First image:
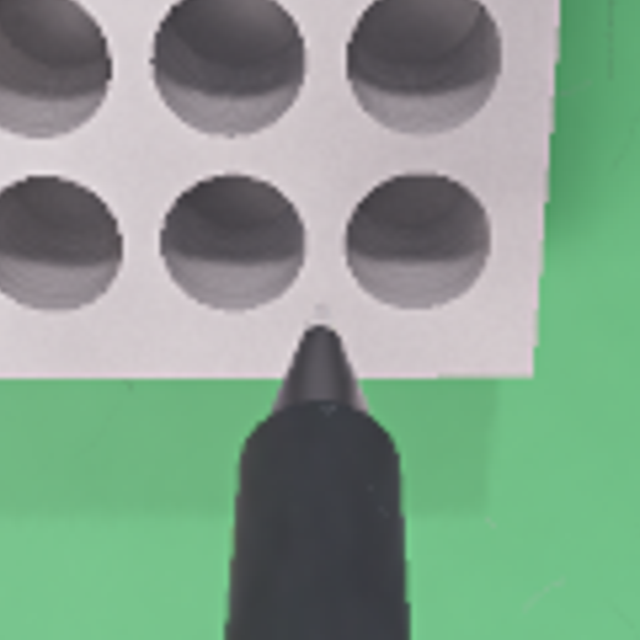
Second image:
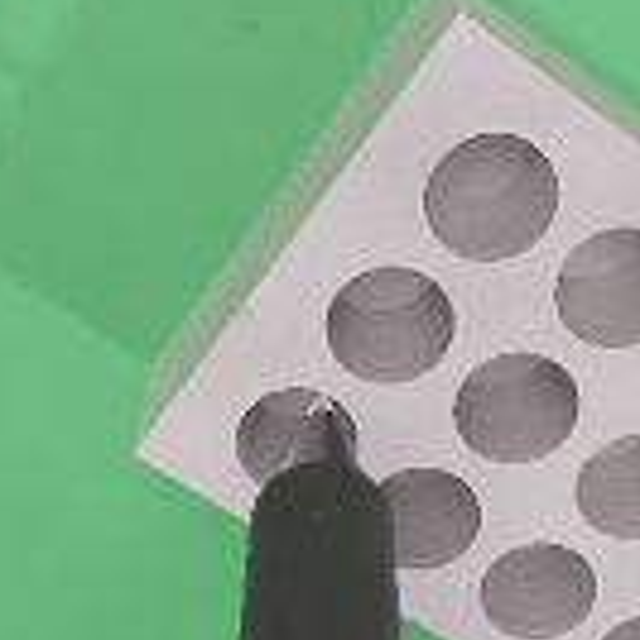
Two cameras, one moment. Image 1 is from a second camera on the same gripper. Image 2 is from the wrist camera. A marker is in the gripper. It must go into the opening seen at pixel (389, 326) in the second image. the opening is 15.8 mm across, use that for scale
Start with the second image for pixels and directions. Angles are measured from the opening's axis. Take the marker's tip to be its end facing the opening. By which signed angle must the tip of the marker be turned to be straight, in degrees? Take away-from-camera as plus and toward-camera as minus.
-1.9°
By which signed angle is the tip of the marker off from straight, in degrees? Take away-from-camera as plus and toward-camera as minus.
+1.9°
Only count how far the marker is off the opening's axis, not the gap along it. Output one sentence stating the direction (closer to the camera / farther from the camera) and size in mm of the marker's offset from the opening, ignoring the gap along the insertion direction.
The marker is 4.8 mm farther from the camera.
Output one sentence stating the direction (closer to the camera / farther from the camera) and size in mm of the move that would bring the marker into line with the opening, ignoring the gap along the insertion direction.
Move it 4.8 mm closer to the camera.
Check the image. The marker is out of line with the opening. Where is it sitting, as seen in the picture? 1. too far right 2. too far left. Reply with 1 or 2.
2
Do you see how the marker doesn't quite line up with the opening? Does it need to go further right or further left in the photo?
It needs to go further right.
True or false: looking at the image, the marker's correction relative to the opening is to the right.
True
